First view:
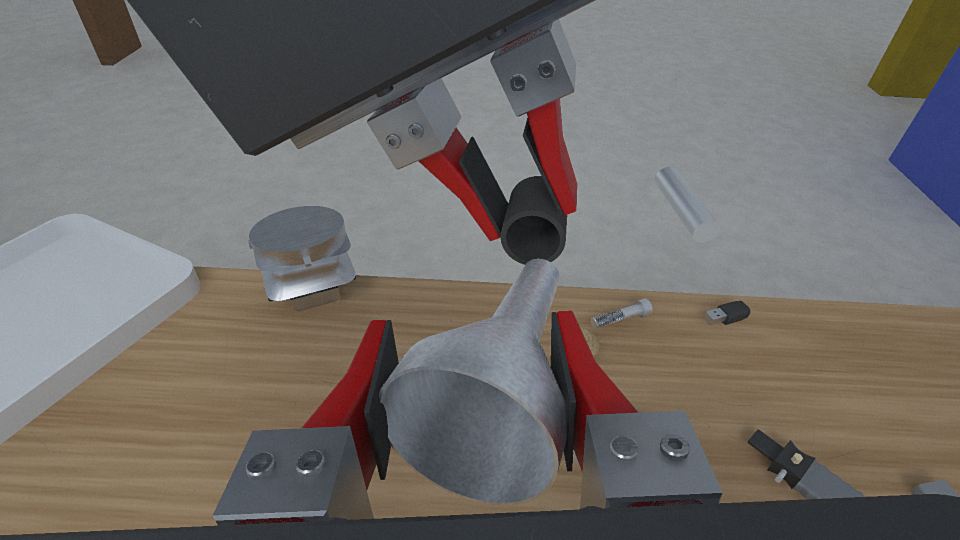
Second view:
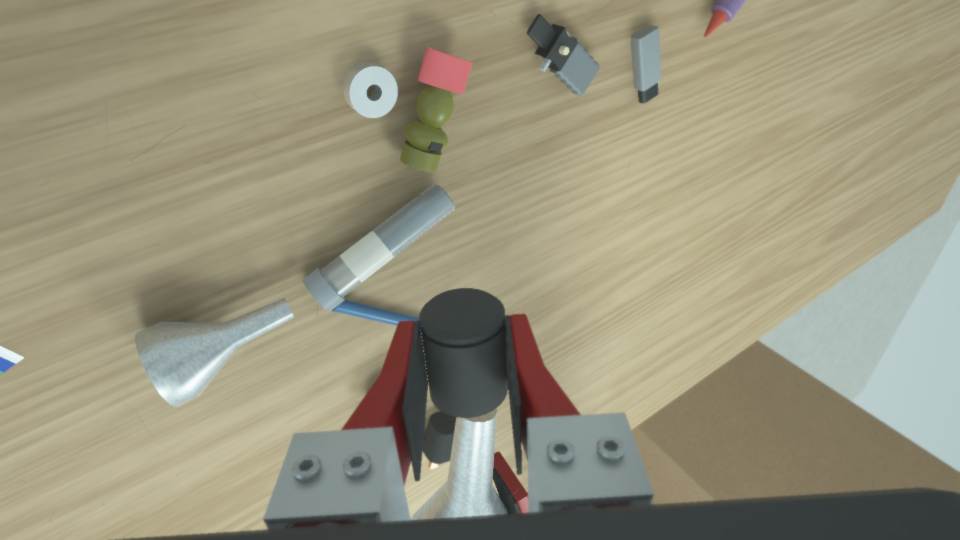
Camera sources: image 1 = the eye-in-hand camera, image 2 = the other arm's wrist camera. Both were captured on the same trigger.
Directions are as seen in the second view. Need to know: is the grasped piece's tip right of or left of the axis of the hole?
Right
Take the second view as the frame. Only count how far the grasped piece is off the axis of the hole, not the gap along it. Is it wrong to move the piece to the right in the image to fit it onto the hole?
Yes
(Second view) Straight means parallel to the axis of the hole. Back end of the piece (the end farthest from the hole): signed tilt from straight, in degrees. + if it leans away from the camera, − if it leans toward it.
-6°
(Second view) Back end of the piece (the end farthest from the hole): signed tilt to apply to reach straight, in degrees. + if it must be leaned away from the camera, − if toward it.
6°
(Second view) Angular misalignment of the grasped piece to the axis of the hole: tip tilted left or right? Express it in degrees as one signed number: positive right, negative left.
9
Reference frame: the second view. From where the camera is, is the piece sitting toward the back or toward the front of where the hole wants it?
back
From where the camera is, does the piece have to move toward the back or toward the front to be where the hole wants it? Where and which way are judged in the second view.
front
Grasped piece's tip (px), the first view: [541, 274]
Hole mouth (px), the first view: [532, 239]
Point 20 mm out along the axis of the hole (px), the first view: [526, 276]
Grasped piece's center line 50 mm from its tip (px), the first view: [484, 394]
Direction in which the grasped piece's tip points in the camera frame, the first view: [0.33, -0.51, 0.79]
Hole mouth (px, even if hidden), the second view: [468, 388]
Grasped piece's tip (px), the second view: [477, 409]
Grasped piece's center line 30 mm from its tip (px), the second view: [469, 488]
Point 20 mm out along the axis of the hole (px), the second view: [473, 441]
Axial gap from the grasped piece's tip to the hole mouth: 1.31 cm
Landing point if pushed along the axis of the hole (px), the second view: [474, 374]
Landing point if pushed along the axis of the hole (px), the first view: [544, 250]
